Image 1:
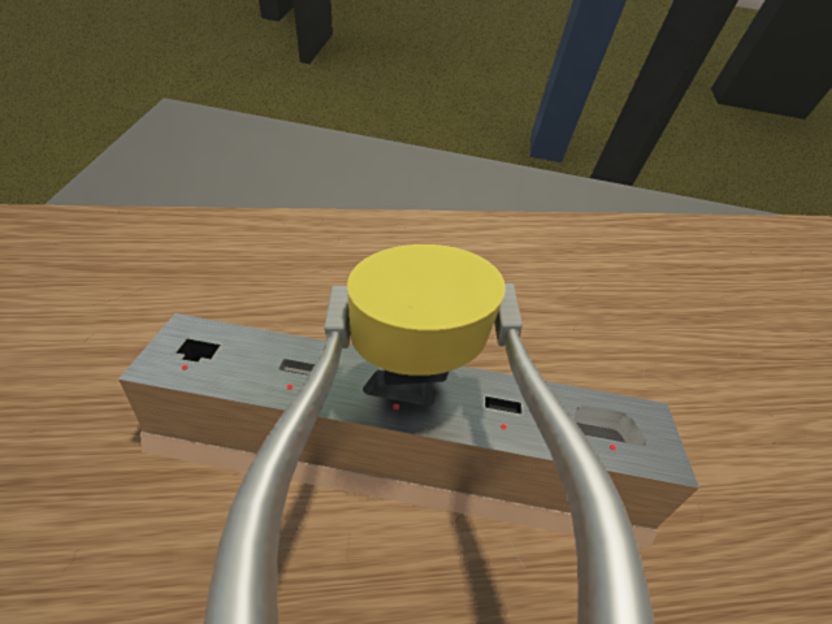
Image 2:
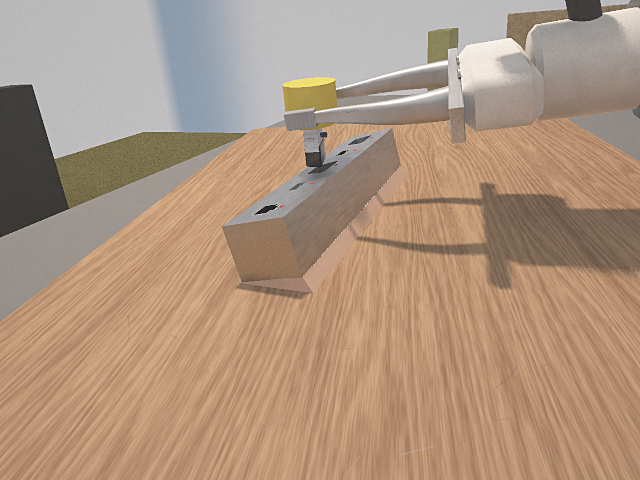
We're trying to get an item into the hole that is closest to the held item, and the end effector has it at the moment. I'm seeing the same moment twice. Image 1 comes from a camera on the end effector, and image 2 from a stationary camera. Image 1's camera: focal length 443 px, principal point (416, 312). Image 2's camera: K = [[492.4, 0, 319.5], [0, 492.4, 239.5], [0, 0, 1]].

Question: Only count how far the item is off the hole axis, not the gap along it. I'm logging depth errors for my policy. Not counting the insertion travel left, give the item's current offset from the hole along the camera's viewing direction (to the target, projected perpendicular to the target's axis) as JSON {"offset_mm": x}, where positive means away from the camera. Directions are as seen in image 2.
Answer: {"offset_mm": 5.4}

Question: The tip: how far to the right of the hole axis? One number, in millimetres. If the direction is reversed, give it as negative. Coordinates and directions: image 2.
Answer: -2.7

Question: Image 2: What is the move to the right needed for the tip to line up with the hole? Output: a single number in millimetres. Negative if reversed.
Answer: 2.7

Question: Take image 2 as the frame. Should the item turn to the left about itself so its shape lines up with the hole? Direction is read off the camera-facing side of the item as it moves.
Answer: Yes

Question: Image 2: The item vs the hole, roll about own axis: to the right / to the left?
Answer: Right

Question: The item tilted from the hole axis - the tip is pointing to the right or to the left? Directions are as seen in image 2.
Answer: Left

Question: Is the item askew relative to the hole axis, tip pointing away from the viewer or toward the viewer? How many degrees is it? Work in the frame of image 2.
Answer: Away, 6°

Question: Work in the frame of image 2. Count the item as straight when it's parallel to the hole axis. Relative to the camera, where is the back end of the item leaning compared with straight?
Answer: Toward the camera
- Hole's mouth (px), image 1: (400, 386)
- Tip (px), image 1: (414, 371)
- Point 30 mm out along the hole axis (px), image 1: (410, 320)
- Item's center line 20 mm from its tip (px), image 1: (419, 339)
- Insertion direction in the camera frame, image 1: [-0.12, 0.76, 0.64]
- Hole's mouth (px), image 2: (322, 167)
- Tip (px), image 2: (315, 162)
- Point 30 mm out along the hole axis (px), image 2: (307, 117)
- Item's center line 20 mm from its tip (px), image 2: (313, 129)
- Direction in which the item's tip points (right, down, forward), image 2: [0.08, 0.91, 0.41]
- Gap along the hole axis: 3.1 mm
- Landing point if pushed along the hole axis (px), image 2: (317, 167)
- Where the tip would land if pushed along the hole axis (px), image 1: (413, 377)

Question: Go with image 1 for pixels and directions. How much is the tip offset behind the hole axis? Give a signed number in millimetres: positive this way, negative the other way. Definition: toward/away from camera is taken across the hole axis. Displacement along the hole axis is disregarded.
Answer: 4.7
